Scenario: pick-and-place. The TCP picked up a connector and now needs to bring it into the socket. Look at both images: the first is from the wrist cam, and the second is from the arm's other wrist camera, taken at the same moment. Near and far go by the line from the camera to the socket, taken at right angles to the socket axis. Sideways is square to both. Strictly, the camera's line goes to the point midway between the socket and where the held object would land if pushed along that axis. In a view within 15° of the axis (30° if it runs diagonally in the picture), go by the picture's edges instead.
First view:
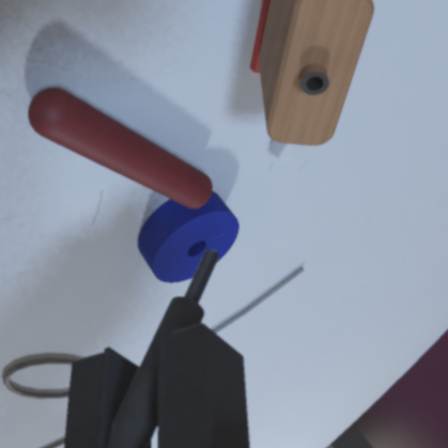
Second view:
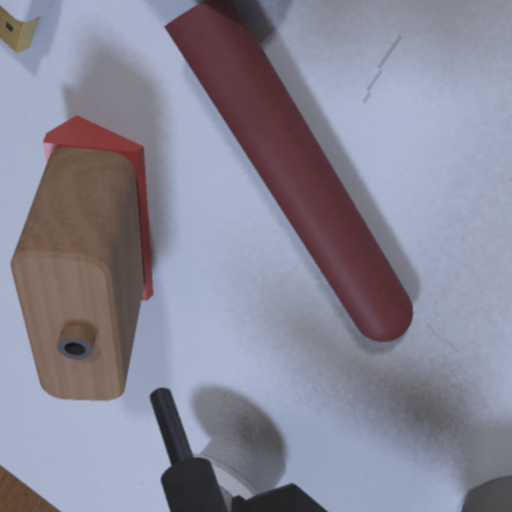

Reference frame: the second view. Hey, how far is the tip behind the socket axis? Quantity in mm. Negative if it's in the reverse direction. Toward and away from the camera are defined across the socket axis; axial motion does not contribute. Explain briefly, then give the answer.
The second view: tip at (159, 392), socket at (74, 348)
The first view: tip at (212, 252), socket at (314, 83)
Let g be the gap along the axis, d the offset away from the second view's camera, and s the offset to the right in the second view
s ≈ 17.9 mm
In the second view it looks 4.7 mm out along the axis: 0.78 g + 0.63 d - 0.04 s = 4.7
In the first view it looks 35.1 mm out along the axis: 0.59 g - 0.65 d - 0.47 s = 35.1
Solving: g = 35.2 mm, d = -35.0 mm
Final answer: -35.0
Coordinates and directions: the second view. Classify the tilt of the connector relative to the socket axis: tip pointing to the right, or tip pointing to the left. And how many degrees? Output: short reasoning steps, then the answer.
Tip at (159, 392)
20 mm back along its center line: (189, 482)
If it were straight, that would be at (145, 488)
The difference has a component of 42.5 px to the right
At about 6.16 px/mm, that's 42.5 / 6.16 = 6.9 mm
Its rear end leans asin(6.9 / 20) = 20° that way, so its tip points to the left
Final answer: Left, 20°
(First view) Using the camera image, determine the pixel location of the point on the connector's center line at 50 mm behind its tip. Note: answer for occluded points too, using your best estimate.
(134, 426)
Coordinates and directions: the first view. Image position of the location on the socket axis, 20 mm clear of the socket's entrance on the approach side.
(326, 131)
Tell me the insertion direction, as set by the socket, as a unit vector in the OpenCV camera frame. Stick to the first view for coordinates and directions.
[-0.09, -0.74, 0.66]
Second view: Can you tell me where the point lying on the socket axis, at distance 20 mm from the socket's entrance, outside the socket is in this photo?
(57, 418)
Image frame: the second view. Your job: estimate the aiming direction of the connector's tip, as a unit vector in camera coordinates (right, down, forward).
[-0.43, -0.72, 0.55]
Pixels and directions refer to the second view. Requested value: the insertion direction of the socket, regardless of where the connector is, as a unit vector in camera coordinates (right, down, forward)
[-0.09, -0.74, 0.66]
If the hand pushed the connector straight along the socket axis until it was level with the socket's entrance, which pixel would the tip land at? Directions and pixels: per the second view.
(179, 262)
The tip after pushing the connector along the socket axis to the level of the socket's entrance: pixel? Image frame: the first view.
(211, 159)
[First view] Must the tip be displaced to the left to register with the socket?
No
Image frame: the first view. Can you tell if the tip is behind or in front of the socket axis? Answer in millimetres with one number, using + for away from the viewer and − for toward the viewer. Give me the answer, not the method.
23.7
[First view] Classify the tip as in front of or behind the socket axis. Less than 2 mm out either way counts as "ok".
Behind
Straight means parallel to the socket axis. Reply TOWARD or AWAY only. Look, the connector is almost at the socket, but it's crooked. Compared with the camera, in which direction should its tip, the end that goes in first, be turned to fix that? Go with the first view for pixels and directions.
TOWARD
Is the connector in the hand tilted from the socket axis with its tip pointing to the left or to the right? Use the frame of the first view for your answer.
Right
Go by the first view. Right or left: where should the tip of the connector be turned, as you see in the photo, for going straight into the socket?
left
